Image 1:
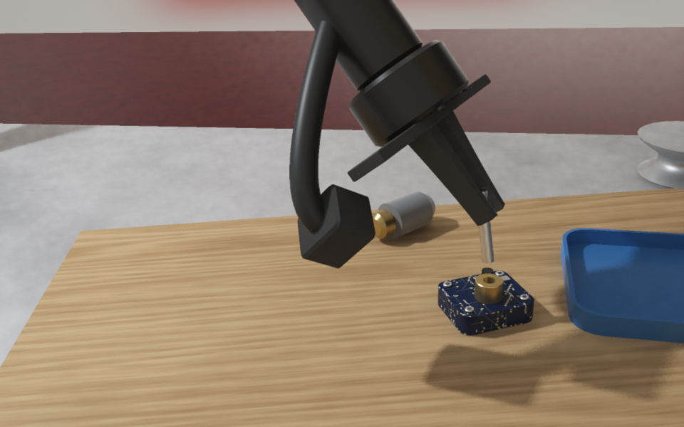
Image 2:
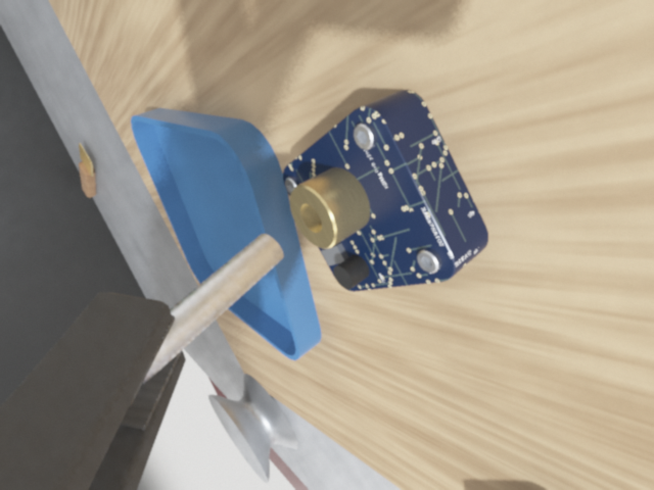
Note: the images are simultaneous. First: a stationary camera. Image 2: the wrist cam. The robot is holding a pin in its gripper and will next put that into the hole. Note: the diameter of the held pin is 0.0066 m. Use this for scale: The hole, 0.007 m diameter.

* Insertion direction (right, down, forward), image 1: [0.04, 0.90, 0.44]
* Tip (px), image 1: (488, 261)
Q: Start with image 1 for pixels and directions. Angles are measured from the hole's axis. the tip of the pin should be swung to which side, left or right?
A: left
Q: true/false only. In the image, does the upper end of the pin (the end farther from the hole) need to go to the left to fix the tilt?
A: false
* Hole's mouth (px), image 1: (489, 280)
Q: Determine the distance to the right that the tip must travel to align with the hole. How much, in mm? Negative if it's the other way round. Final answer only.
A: 1.3
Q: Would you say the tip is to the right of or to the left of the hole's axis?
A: Left
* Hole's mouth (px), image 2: (311, 218)
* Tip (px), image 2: (271, 247)
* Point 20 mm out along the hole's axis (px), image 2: (233, 262)
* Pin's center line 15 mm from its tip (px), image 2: (215, 295)
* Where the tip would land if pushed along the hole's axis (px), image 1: (487, 279)
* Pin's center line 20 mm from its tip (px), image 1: (484, 226)
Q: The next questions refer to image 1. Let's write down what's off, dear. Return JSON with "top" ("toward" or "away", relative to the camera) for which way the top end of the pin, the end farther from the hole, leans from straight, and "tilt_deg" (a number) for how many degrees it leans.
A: {"top": "away", "tilt_deg": 6.4}
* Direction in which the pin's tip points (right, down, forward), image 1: [0.16, 0.94, 0.30]
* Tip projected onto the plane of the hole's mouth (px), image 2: (315, 221)
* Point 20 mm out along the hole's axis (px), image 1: (491, 248)
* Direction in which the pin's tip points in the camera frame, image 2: [0.60, -0.59, 0.54]
